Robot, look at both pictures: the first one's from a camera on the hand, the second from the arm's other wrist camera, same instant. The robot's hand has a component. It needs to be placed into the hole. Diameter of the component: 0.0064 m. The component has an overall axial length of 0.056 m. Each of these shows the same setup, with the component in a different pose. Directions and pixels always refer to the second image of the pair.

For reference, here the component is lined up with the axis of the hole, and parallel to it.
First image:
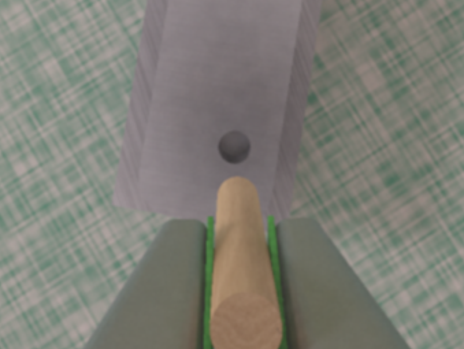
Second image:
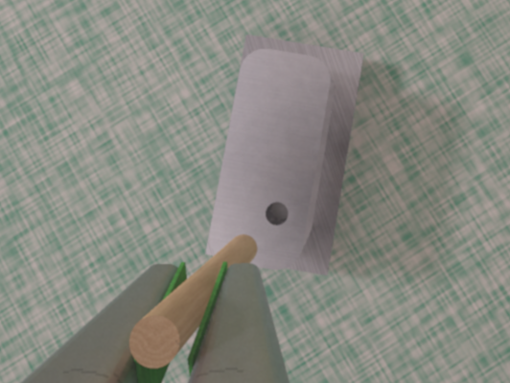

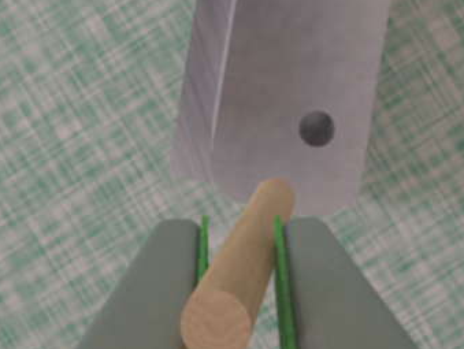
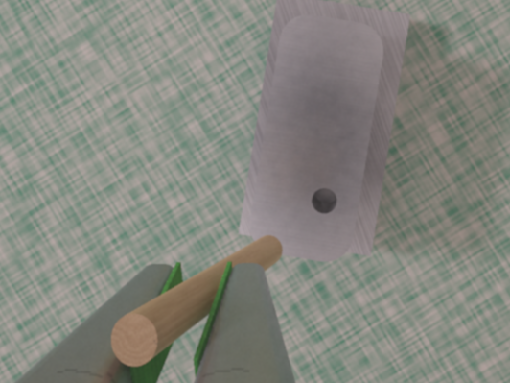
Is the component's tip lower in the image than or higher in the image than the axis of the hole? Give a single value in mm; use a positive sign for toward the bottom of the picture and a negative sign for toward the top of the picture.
2.8
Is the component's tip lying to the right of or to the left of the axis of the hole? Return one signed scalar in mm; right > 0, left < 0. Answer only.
-10.4

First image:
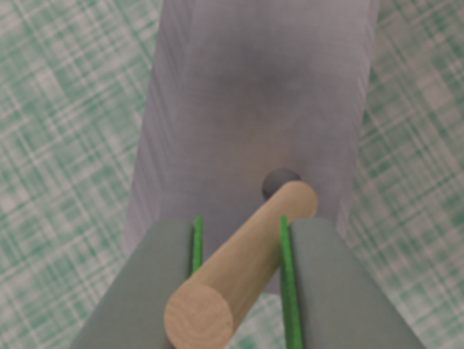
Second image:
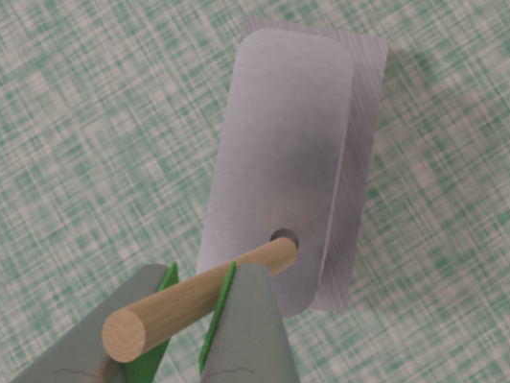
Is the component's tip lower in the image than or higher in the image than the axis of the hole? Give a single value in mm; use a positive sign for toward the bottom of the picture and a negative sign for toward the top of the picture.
-0.4
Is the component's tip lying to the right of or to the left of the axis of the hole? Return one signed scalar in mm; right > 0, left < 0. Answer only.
1.3

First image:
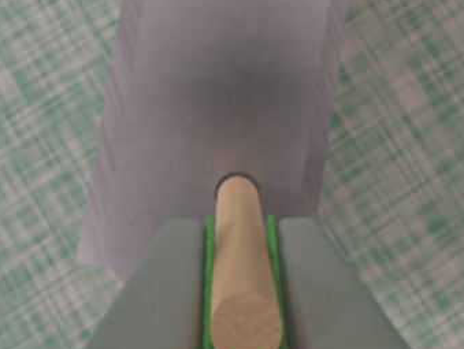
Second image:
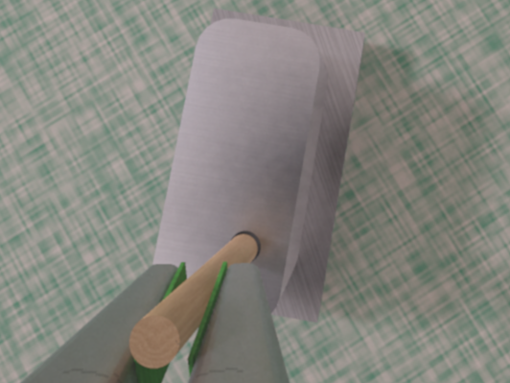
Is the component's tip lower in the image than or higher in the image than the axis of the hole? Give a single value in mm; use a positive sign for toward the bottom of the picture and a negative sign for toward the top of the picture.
0.0
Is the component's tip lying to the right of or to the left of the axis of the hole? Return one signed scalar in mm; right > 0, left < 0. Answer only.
0.0

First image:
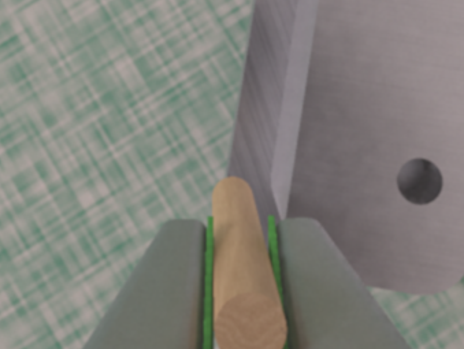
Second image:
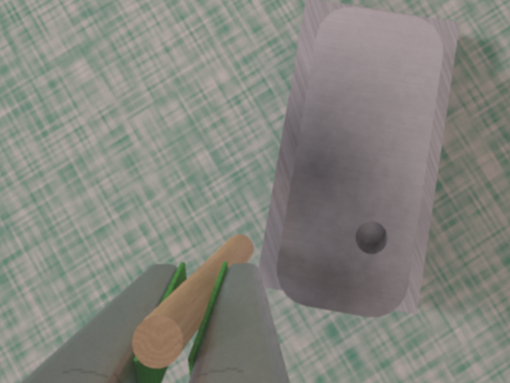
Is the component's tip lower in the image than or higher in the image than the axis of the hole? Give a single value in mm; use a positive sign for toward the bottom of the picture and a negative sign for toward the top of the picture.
2.3
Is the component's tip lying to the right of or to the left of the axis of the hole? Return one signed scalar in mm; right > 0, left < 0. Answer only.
-29.5
